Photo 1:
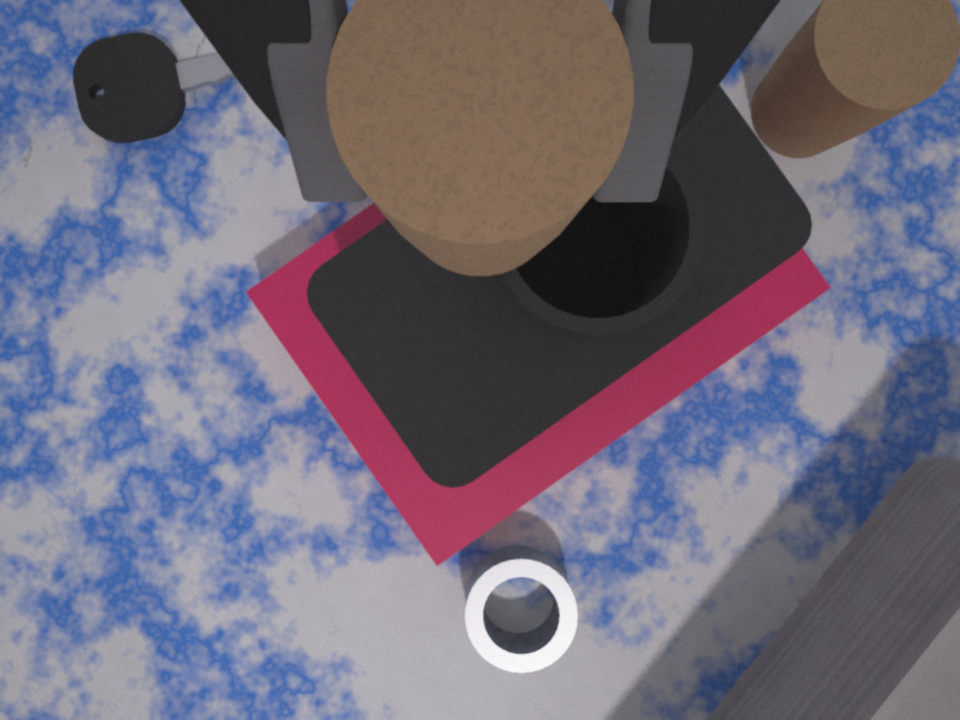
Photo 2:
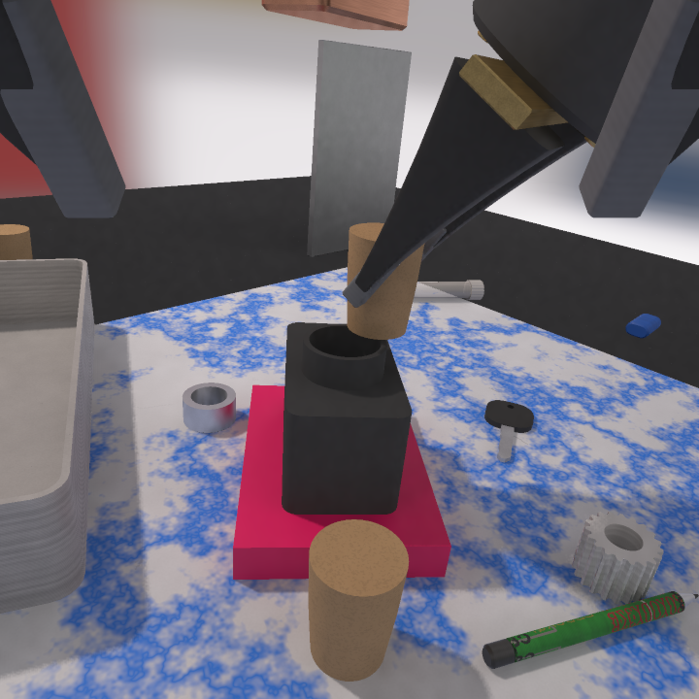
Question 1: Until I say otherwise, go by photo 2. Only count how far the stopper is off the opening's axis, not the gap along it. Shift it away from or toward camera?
Toward
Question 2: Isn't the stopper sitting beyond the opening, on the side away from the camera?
Yes
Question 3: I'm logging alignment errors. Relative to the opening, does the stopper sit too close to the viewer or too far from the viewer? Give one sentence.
It sits too far from the viewer.
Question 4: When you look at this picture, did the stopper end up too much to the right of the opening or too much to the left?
right
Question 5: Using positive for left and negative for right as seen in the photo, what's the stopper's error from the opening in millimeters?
-12.3 mm
